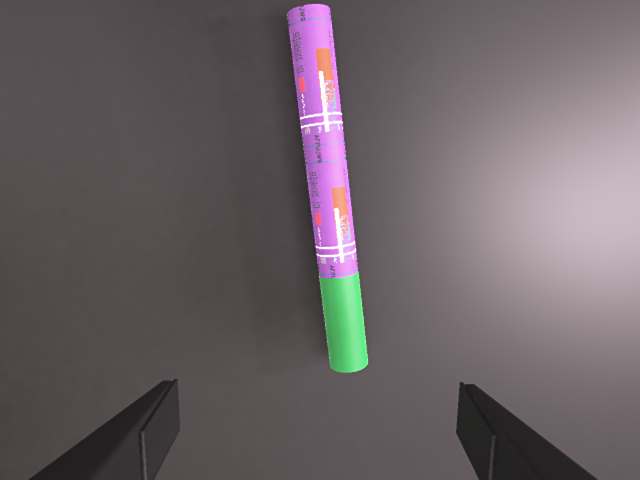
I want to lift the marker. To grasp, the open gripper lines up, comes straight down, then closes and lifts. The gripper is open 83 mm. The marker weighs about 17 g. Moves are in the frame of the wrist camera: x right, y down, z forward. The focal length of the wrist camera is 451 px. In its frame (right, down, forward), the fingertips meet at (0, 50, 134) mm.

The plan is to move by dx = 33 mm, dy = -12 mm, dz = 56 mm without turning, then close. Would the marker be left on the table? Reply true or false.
false

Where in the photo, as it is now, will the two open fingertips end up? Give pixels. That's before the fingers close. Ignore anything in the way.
(298, 328) and (495, 330)

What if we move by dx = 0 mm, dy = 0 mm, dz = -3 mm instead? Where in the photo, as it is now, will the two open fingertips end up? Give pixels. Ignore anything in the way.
(175, 408) and (460, 411)

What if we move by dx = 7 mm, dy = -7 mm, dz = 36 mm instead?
(228, 350) and (448, 352)

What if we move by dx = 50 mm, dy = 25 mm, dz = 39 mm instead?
(341, 431) and (557, 434)
